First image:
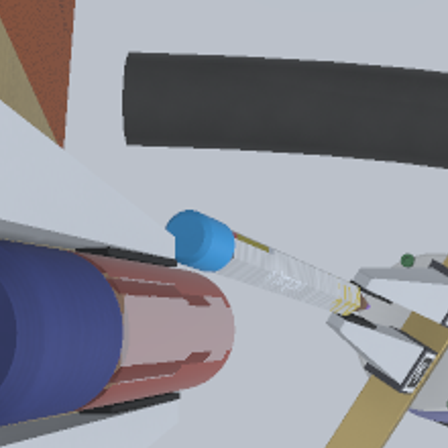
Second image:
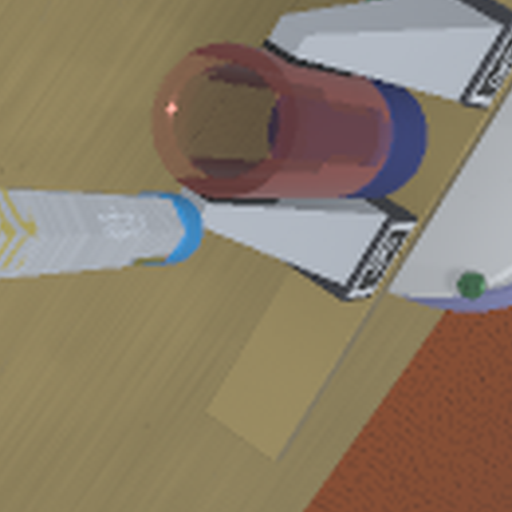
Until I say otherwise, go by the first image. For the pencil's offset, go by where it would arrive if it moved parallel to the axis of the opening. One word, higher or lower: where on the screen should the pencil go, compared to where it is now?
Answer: lower
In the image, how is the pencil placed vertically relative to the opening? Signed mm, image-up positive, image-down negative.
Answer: +16 mm
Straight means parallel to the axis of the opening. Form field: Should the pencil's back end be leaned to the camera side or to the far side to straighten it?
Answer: The back end should be leaned 8° to the far side.
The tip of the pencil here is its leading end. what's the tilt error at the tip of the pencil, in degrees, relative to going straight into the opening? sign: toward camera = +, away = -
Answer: -8°
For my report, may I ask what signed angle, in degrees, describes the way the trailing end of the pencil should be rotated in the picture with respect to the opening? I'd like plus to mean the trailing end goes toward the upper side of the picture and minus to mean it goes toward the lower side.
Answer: +4°
